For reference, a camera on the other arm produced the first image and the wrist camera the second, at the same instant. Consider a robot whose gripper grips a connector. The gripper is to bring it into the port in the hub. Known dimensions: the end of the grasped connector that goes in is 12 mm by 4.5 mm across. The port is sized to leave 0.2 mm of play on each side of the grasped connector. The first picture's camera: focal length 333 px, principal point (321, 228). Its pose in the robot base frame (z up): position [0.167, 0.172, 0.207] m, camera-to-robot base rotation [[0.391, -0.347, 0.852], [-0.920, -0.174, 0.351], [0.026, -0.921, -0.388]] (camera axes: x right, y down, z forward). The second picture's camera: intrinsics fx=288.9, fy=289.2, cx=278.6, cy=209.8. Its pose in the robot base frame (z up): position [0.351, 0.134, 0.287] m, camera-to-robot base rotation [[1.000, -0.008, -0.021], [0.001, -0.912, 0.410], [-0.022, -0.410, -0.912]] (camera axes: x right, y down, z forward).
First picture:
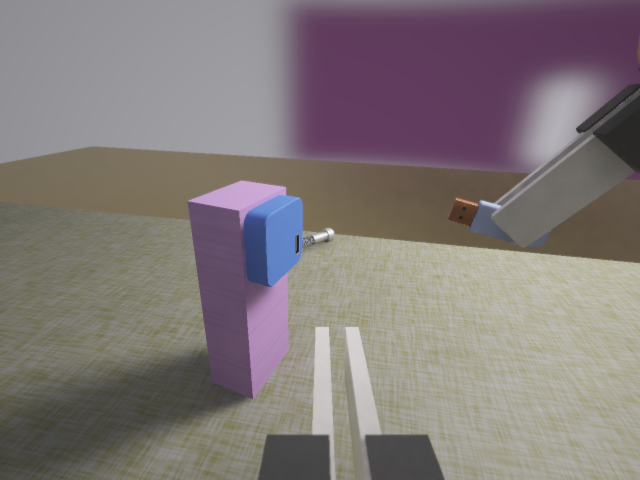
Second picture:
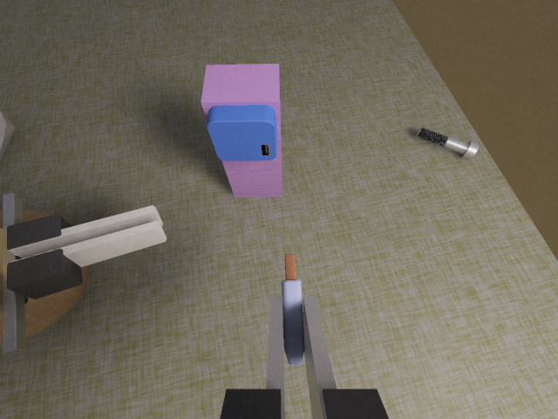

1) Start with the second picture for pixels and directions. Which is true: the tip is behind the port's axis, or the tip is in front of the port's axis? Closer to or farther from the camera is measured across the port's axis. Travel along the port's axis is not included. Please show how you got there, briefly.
The second picture: tip at (289, 255), port at (265, 150)
The first picture: tip at (451, 208), port at (297, 244)
Let g be the gap along the axis, d the offset away from the second picture's camera, and s the offset to the right in the second picture
s ≈ 14.6 mm
In the second picture it looks 49.7 mm out along the axis: 0.81 g + 0.59 d - 0.02 s = 49.7
In the first picture it looks -36.4 mm across the axis (down is positive): 0.9 d - 0.44 s = -36.4
Solving: g = 86.0 mm, d = -33.3 mm
Answer: In front
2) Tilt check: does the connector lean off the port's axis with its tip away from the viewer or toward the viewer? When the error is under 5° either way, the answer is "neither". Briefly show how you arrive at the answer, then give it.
If it were straight, the connector would be seen about 75° from end-on
It's seen about 84° from end-on
Its back end leans 84 - 75 = 9° away from the viewer, so its tip points toward the viewer
Answer: Toward
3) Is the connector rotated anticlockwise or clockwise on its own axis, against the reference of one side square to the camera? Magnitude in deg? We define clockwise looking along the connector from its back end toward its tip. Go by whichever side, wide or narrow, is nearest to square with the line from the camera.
2° clockwise
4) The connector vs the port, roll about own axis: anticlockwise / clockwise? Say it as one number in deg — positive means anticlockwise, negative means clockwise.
-1
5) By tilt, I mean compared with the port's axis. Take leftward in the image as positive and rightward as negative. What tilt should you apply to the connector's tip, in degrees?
-2°
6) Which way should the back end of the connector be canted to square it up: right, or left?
It should be canted left.
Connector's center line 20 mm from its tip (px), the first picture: (490, 219)
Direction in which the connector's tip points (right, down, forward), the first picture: [-0.92, -0.31, 0.25]
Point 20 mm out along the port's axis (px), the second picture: (264, 174)
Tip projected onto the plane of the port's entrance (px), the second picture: (287, 117)
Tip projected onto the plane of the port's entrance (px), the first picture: (308, 188)
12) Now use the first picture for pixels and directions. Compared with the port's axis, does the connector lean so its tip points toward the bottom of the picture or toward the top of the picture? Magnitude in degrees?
8° up
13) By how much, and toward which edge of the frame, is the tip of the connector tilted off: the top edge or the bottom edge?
8° toward the top edge
